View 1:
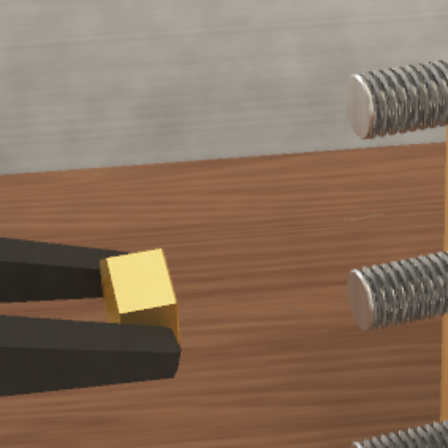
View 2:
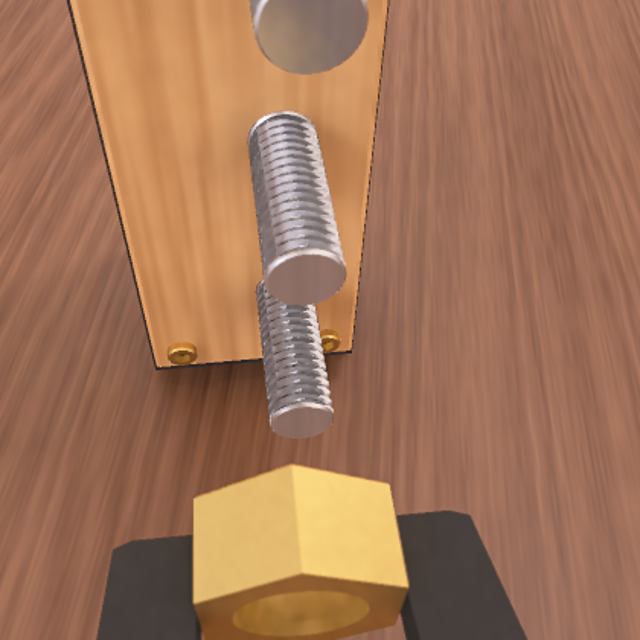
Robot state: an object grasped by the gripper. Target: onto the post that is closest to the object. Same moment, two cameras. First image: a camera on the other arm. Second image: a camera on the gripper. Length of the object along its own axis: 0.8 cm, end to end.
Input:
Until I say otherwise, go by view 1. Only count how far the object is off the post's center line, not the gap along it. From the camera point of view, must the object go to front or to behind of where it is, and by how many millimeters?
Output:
To front, 2.3 mm
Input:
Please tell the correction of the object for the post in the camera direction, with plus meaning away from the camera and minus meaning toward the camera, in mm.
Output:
-2.3 mm
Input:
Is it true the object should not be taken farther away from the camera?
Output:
Yes
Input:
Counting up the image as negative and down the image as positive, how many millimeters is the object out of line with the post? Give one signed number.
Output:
-5.5 mm
